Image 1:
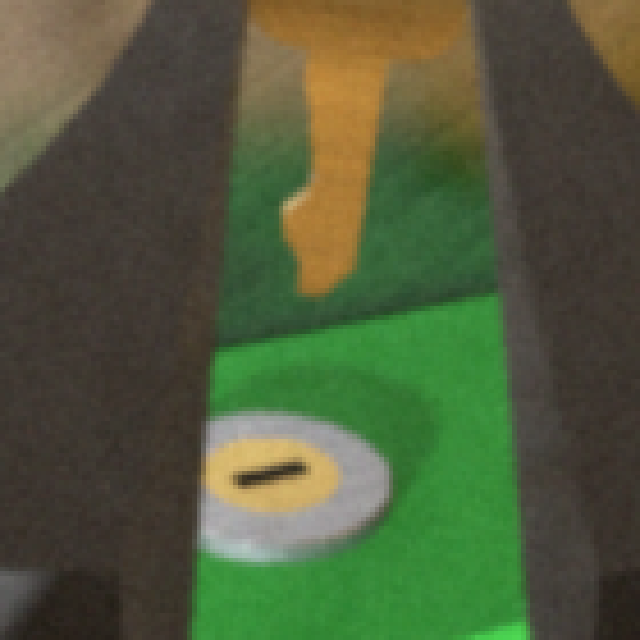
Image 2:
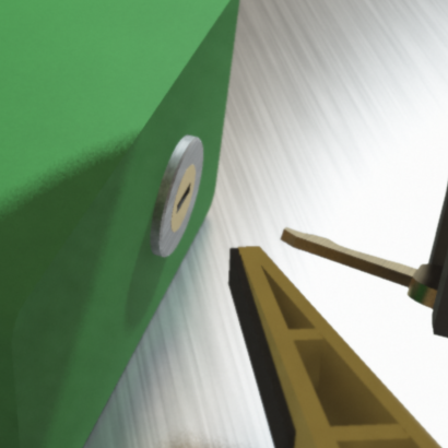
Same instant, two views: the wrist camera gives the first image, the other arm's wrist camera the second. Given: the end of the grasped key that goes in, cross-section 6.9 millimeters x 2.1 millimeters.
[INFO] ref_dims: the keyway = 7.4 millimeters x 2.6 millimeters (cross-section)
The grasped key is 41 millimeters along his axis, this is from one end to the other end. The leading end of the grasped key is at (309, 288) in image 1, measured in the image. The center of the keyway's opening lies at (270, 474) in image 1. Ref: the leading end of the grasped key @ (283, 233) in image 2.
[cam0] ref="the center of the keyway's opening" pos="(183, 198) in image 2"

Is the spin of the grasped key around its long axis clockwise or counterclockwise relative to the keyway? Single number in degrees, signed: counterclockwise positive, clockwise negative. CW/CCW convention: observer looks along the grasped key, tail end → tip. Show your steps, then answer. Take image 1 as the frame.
Across its tip, its midline runs from (298, 287) to (321, 290)
Matched to the keyway, that would run from (299, 289) to (320, 287)
So it's rolled about 28° clockwise
Answer: -28
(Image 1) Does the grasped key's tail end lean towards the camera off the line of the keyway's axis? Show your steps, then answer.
If it were straight, the grasped key would be seen about 62° from end-on
It's seen about 65° from end-on
Its tail end leans 65 - 62 = 3° away from the camera, so its tip points towards the camera
Answer: no
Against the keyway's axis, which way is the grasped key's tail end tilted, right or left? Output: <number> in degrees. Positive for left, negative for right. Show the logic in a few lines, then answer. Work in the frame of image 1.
Tip at (309, 288)
20 mm back along its center line: (343, 80)
If it were straight, that would be at (321, 81)
The difference has a component of 21.6 px right
At about 11.63 px/mm, that's 21.6 / 11.63 = 1.9 mm
Its tail end leans asin(1.9 / 20) = 5° that way, so its tip points left
Answer: -5
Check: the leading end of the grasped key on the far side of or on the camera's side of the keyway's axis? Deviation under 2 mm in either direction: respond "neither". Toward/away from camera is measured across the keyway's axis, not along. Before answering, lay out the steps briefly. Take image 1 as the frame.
Image 1: tip at (309, 288), keyway at (270, 474)
Image 2: tip at (283, 233), keyway at (183, 198)
Let g be the gap along the axis, d the offset away from image 1's camera, and s the offset to the right in image 1
s ≈ 2.7 mm
In image 1 it looks 16.8 mm out along the axis: 0.84 g + 0.54 d = 16.8
In image 2 it looks 1.2 mm across the axis (down is positive): 0.98 d + 0.22 s = 1.2
Solving: g = 19.6 mm, d = 0.6 mm
Answer: neither
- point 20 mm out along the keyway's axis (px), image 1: (279, 285)
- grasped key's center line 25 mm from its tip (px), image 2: (426, 282)
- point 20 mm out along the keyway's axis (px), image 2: (289, 227)
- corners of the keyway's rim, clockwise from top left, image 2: (190, 181), (189, 192), (176, 215), (177, 204)
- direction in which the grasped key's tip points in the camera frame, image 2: [-0.86, -0.34, 0.38]
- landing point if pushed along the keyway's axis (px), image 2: (178, 204)
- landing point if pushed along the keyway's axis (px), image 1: (299, 472)
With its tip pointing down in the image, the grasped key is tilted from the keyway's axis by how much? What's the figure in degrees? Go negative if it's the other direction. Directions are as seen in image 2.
-4
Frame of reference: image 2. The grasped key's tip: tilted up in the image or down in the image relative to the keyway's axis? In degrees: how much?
up, 4°
